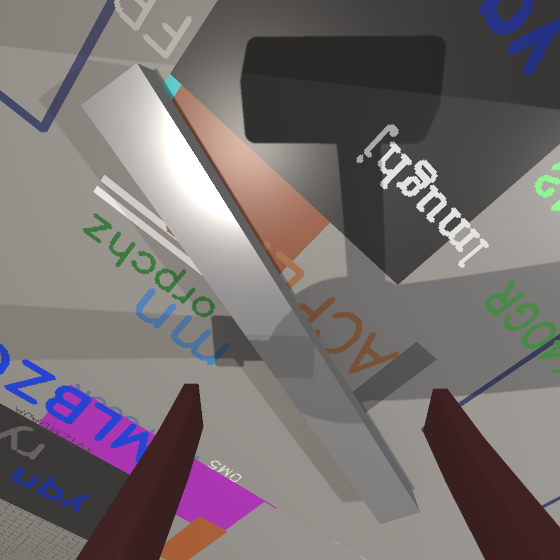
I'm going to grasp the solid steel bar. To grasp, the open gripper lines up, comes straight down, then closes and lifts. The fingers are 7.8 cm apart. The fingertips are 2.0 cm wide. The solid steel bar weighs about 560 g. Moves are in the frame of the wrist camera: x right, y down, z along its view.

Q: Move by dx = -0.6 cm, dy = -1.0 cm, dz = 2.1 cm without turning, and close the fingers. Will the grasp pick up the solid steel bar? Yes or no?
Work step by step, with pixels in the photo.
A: Open fingertips: (199, 362) and (391, 366)
Their height above the table: 1.9 cm
Way in: clear.
Between the pads: nothing. They close 0.5 cm short of it.
Answer: No
